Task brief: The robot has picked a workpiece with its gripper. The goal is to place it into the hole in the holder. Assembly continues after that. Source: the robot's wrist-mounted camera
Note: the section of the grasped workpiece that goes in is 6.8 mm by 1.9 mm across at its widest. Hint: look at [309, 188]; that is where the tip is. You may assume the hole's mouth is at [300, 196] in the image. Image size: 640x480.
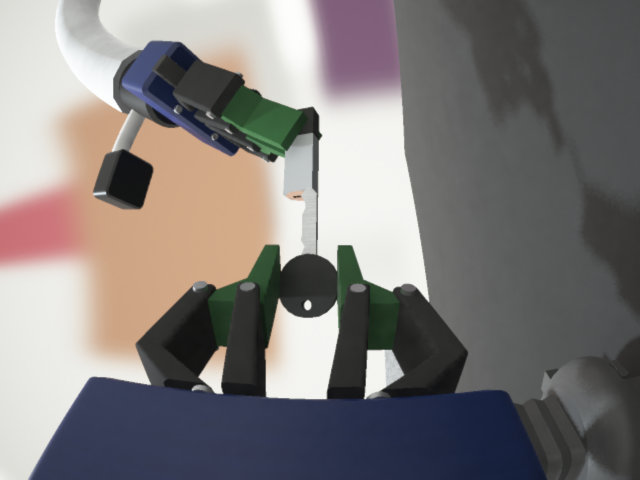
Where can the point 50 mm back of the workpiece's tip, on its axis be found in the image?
[307, 313]
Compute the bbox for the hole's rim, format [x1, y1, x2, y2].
[292, 194, 309, 197]
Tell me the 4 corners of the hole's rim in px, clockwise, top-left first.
[292, 196], [307, 194], [309, 196], [294, 197]
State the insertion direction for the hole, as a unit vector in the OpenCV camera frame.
[0.01, -0.98, 0.21]
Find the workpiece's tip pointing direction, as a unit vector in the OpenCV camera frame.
[0.01, -0.98, 0.21]
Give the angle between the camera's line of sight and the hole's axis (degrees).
71°
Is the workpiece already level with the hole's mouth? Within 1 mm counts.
Yes
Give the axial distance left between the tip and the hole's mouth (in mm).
0.2 mm
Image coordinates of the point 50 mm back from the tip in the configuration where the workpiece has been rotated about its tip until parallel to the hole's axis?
[307, 313]
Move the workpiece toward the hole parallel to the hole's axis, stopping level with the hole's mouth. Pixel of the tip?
[309, 188]
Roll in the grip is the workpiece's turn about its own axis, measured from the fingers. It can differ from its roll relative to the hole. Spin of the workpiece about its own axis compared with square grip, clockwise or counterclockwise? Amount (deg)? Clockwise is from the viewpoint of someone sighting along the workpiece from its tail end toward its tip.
Hard to tell from this view: somewhere between 2° clockwise and 26° counterclockwise. A closer look or another angle would help.
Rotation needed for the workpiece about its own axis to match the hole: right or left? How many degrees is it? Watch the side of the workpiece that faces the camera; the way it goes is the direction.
Hard to tell from this view: somewhere between 12° left and 16° right. A closer look or another angle would help.
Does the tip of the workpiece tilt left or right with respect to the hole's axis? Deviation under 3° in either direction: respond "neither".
neither
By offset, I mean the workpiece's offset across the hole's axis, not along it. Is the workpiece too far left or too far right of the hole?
right
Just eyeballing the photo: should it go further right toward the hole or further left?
It should go further left.
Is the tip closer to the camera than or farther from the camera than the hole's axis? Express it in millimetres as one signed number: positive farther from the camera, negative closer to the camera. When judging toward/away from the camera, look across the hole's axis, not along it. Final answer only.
-10.1
